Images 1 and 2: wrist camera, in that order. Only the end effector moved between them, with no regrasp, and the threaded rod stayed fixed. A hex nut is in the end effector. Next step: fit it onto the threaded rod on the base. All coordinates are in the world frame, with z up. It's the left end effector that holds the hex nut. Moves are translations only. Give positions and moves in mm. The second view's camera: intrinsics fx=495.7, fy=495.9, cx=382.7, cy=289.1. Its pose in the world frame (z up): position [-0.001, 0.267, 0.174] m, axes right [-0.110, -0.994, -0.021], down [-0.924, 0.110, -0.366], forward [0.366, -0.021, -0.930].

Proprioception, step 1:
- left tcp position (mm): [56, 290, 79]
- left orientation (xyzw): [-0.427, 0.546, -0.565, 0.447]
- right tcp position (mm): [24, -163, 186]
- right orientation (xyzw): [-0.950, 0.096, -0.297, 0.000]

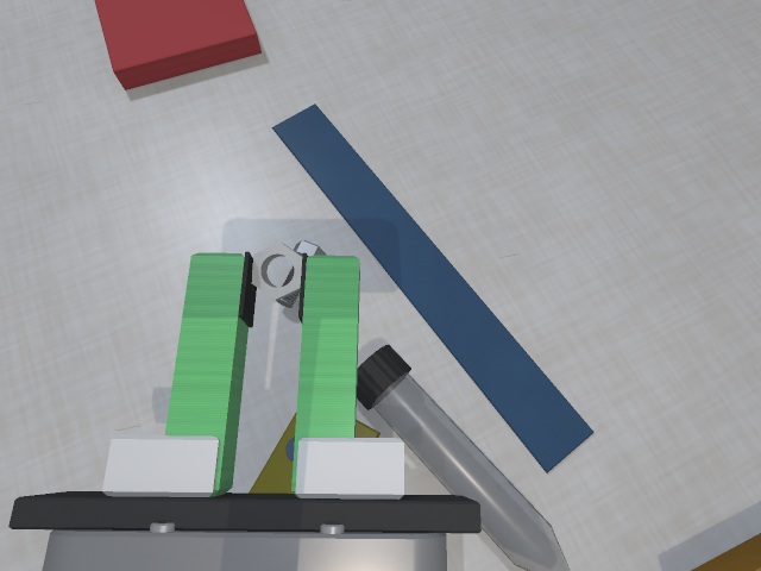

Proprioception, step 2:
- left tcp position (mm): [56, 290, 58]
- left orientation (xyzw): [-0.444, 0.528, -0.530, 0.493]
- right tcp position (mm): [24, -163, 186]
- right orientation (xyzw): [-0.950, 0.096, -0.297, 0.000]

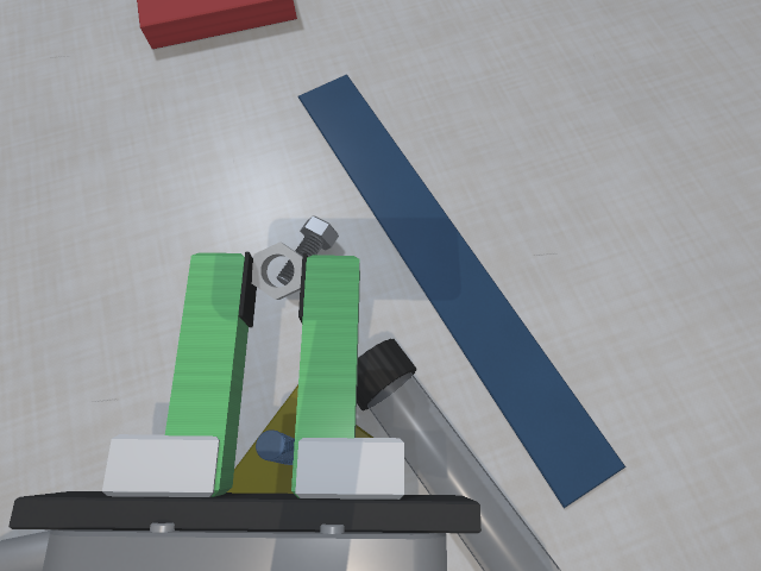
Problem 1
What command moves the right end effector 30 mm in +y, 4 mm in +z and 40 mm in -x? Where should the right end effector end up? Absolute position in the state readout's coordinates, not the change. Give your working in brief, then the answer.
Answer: Now at [24, -163, 186]
Move by [-40, 30, 4]
x: 24 - 40 = -16
y: -163 + 30 = -133
z: 186 + 4 = 190
=> [-16, -133, 190]

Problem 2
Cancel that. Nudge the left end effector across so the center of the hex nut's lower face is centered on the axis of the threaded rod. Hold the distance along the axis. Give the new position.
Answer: [13, 298, 58]
